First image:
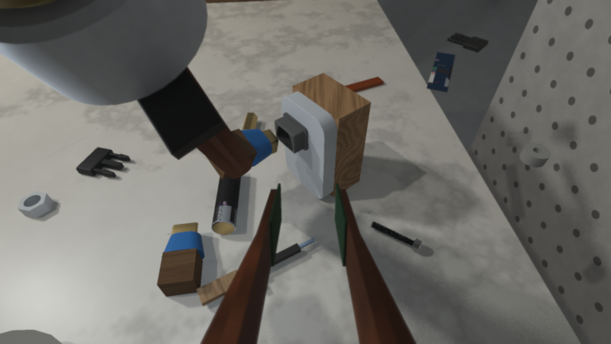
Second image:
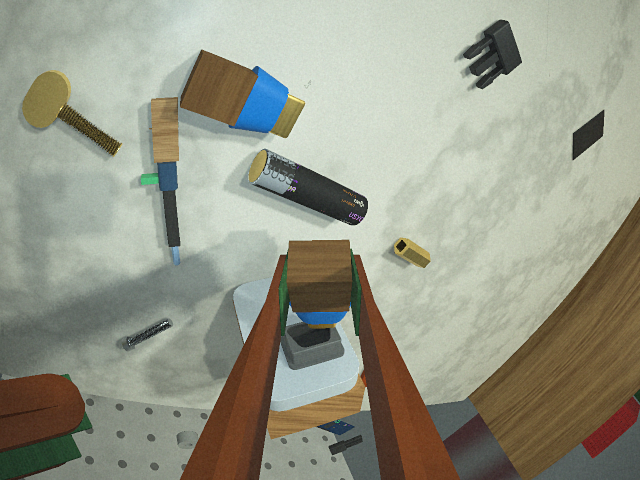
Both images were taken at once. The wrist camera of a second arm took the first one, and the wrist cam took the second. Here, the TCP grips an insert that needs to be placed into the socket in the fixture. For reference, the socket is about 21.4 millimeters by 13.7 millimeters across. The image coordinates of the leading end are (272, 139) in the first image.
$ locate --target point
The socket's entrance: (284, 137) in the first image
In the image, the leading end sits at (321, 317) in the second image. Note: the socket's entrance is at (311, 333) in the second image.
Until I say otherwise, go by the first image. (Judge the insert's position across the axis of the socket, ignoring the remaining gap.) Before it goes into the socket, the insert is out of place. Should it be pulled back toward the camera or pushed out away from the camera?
Pulled back
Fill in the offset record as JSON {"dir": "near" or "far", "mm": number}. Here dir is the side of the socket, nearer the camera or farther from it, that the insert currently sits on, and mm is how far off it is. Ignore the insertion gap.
{"dir": "far", "mm": 5.5}
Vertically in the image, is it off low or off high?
High
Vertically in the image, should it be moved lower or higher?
Lower
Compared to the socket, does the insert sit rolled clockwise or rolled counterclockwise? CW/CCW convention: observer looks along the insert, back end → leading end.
Clockwise
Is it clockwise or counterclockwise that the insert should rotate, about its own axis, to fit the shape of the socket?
Counterclockwise
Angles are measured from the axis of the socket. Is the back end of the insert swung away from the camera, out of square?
No
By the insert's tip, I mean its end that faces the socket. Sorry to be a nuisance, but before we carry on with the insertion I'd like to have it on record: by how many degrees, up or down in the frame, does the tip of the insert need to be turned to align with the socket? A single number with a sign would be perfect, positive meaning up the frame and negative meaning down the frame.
+5°
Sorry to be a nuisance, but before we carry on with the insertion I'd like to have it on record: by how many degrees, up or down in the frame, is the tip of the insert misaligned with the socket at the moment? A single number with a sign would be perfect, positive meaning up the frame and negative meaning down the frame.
-5°
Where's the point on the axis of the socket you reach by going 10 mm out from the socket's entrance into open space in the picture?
(273, 142)
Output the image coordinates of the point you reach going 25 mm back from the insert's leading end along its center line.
(245, 148)
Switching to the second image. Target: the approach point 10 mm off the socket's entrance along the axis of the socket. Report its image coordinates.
(311, 320)
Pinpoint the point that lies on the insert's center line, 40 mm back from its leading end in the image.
(319, 274)
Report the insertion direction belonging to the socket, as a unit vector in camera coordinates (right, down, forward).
[0.00, 0.79, 0.61]
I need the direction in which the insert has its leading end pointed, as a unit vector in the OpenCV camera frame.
[0.02, 0.61, 0.79]
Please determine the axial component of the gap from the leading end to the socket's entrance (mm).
7.4 mm
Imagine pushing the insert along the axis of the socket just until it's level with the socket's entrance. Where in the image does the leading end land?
(321, 327)
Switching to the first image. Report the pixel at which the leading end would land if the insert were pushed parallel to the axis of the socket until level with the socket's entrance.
(279, 135)
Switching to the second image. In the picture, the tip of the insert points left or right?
right
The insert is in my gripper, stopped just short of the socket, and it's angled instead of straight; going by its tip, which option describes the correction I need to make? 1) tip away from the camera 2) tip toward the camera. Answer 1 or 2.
2
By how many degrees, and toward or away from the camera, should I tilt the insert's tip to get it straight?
15 degrees, toward the camera.
